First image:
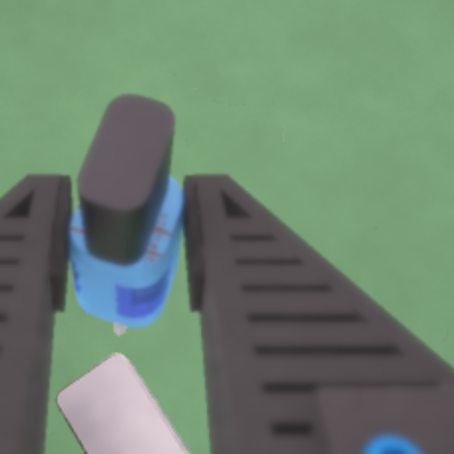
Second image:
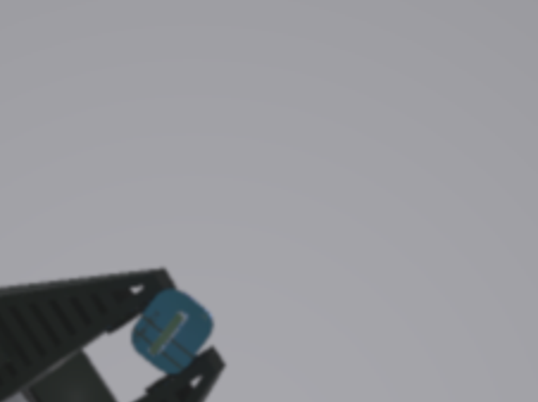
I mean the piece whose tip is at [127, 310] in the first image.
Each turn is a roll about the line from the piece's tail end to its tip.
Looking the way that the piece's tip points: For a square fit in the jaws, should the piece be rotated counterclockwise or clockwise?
Counterclockwise
